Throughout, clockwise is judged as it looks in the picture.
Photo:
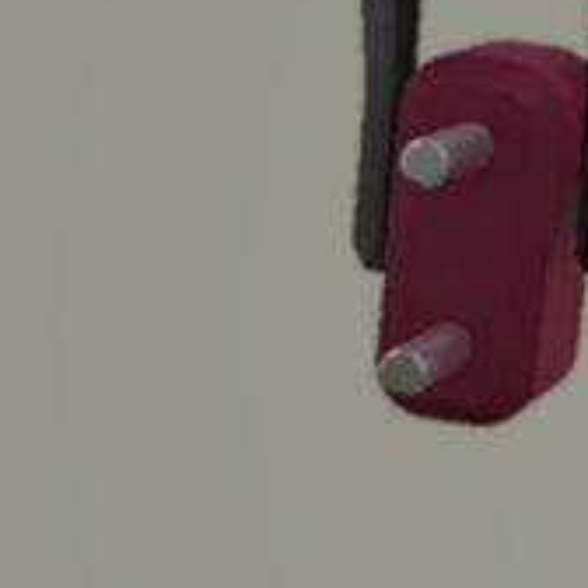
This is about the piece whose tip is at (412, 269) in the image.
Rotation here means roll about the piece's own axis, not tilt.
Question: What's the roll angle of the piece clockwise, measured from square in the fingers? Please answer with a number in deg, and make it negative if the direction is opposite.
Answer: 9
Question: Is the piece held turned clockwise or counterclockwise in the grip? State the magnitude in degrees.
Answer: Clockwise, 9 degrees
